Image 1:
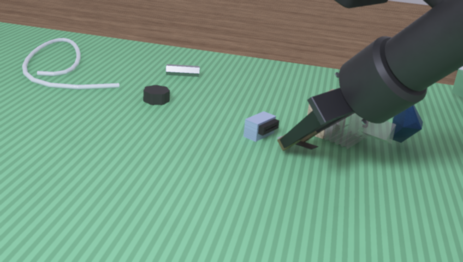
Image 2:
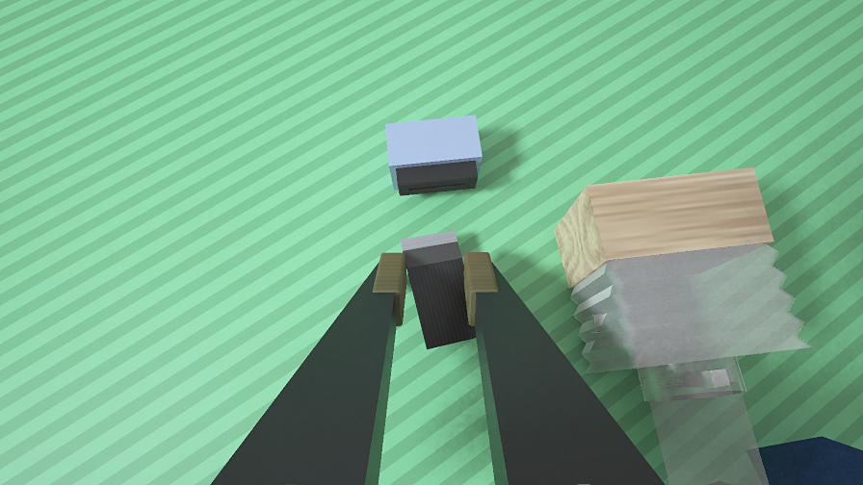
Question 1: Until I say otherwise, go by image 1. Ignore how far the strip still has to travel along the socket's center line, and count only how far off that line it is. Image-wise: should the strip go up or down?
Up
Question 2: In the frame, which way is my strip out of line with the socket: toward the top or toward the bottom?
bottom
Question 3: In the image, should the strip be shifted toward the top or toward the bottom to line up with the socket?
Toward the top
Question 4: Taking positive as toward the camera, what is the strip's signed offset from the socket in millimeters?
+3.7 mm
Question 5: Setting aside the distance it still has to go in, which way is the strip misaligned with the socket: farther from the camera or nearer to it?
Nearer
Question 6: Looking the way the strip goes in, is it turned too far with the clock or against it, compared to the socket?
With it
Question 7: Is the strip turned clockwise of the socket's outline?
Yes.
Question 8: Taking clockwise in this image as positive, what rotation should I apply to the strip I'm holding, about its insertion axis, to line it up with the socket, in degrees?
-13°
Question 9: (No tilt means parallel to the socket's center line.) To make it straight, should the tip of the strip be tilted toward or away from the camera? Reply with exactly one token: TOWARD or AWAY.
AWAY
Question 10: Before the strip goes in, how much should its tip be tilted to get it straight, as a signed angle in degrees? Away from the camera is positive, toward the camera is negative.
+7°
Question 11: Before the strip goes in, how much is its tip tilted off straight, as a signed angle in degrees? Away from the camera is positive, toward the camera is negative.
-7°
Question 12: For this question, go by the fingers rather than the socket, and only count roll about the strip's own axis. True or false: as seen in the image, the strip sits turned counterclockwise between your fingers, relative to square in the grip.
False
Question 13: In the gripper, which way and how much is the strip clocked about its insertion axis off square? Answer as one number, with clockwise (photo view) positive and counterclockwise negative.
13°
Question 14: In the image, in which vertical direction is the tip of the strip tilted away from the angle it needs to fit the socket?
Down
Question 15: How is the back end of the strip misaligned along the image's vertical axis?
Tilted up
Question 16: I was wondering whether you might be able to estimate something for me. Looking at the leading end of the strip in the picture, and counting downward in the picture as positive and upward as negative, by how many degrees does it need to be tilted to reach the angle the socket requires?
-3°
